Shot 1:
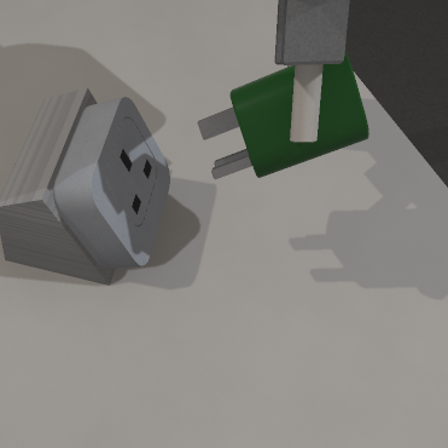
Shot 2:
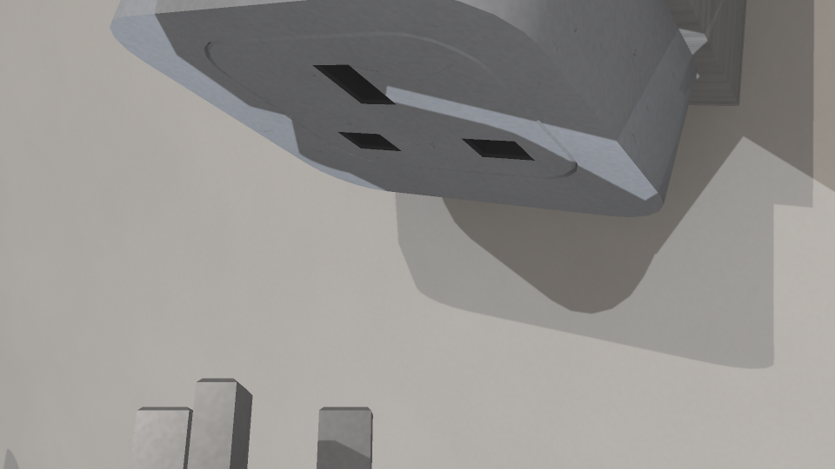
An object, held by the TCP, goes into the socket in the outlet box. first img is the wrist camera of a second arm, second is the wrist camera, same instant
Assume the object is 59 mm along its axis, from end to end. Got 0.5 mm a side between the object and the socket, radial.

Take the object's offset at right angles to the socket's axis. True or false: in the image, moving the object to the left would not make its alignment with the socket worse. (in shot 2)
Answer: False
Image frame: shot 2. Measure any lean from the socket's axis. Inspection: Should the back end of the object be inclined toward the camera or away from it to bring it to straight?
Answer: The back end should be inclined 11.9° away from the camera.
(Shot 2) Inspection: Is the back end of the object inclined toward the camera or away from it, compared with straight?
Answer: The back end is inclined 11.9° toward the camera.
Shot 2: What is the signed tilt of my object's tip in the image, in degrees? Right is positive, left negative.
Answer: -15.1°
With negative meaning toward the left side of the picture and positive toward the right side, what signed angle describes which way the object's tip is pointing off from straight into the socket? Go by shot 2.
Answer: -15.1°
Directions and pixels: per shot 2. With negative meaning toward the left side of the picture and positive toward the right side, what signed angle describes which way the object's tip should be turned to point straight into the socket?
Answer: +15.1°
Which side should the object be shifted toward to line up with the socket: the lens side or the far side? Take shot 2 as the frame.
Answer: the far side
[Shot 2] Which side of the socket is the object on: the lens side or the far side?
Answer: the lens side
